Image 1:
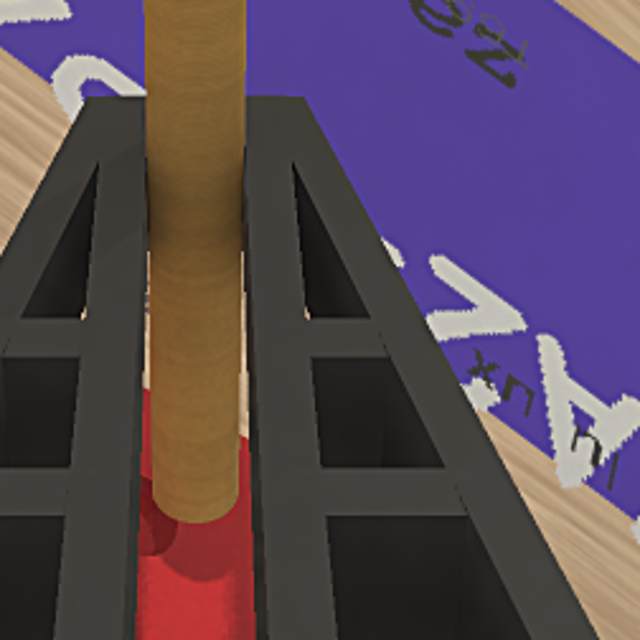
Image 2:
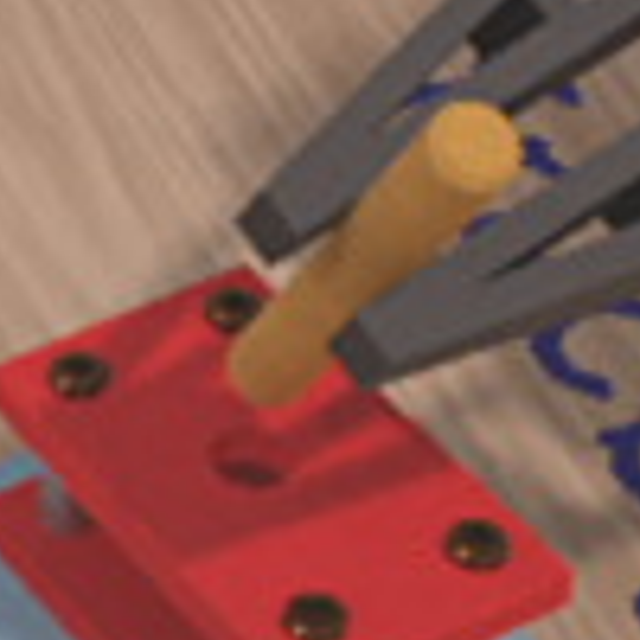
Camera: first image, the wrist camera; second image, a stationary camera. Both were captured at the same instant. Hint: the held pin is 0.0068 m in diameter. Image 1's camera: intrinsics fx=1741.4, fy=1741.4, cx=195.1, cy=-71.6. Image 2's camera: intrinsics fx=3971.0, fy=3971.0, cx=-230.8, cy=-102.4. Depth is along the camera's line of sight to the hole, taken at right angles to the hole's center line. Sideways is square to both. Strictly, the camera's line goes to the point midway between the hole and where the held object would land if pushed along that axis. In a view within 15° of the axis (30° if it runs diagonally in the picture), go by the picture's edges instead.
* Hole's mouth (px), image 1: [137, 513]
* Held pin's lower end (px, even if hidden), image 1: [195, 496]
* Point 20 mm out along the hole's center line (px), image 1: [262, 383]
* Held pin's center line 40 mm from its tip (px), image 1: [195, 70]
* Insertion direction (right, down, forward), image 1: [-0.49, 0.68, 0.56]
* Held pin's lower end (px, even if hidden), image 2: [265, 371]
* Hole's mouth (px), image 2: [252, 457]
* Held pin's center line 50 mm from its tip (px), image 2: [477, 142]
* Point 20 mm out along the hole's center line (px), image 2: [274, 268]
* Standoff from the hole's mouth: 7.1 mm
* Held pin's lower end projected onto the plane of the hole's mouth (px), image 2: [257, 437]
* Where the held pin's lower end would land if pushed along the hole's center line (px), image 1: [152, 540]
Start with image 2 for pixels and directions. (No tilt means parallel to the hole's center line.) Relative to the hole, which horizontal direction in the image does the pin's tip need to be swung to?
Right
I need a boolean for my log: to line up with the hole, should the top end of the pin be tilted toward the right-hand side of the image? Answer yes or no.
no
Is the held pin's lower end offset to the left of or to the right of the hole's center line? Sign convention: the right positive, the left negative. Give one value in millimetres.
0.2
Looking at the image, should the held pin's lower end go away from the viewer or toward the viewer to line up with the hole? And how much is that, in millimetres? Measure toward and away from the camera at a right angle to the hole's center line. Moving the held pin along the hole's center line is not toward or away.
Toward, 2.4 mm
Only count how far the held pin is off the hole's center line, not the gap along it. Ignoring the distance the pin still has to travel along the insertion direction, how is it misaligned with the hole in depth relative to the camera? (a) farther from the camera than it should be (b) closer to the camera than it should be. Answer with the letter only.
a
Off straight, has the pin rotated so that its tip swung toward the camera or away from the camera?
Away from the camera
